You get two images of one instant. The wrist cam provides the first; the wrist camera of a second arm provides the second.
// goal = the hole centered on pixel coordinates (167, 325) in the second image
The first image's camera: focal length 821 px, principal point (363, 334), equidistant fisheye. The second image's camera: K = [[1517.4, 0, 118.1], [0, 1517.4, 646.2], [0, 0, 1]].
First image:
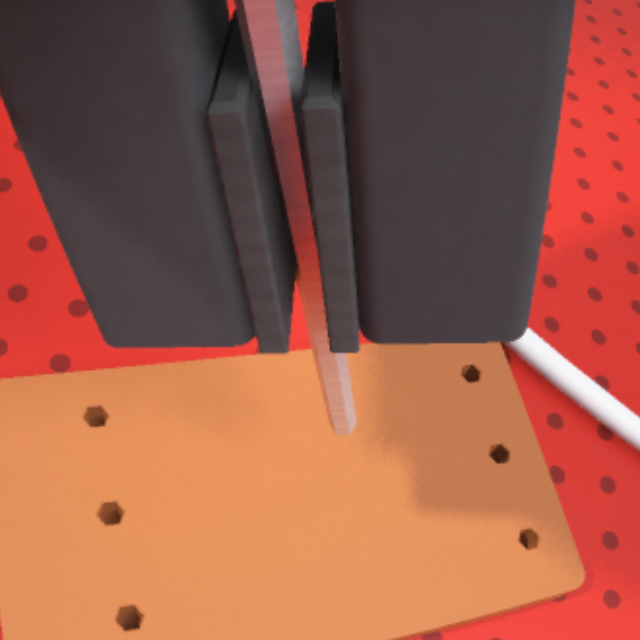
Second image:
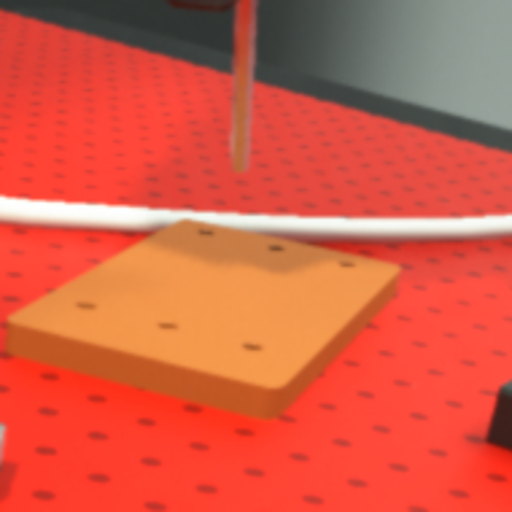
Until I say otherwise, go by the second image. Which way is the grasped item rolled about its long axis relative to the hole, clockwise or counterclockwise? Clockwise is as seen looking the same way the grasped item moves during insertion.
clockwise
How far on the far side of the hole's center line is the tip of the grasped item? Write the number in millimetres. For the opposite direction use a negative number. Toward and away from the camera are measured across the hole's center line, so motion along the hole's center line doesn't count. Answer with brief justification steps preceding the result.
The second image: lower end at (239, 168), hole at (167, 325)
The first image: lower end at (343, 424), hole at (110, 512)
Let g be the gap along the axis, d the offset away from the second image's camera, and s the offset to the right in the second image
s ≈ 8.0 mm
In the second image it looks 27.6 mm out along the axis: 0.95 g + 0.31 d - 0.01 s = 27.6
In the first image it looks 27.4 mm across the axis (right is positive): 0.88 d + 0.47 s = 27.4
Solving: g = 20.4 mm, d = 26.9 mm
Final answer: 26.9
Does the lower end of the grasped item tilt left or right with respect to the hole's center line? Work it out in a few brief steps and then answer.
Lower end at (239, 168)
20 mm back along its center line: (244, 57)
If it were straight, that would be at (258, 45)
The difference has a component of 13.3 px left
At about 6.12 px/mm, that's 13.3 / 6.12 = 2.2 mm
Its top leans asin(2.2 / 20) = 6° that way, so its lower end points right
Final answer: right
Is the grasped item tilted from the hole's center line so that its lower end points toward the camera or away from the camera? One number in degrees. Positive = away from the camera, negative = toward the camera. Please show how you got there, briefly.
If it were straight, the grasped item would be seen about 78° from end-on
It's seen about 59° from end-on
Its top leans 78 - 59 = 19° toward the camera, so its lower end points away from the camera
Final answer: 19
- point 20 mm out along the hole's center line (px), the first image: (113, 456)
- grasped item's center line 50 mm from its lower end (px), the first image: (292, 158)
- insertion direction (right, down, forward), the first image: [-0.29, 0.51, 0.81]
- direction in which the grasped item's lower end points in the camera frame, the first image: [0.05, 0.46, 0.89]
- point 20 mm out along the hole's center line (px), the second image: (185, 202)
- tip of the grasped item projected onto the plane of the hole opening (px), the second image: (221, 285)
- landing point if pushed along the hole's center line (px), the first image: (305, 484)
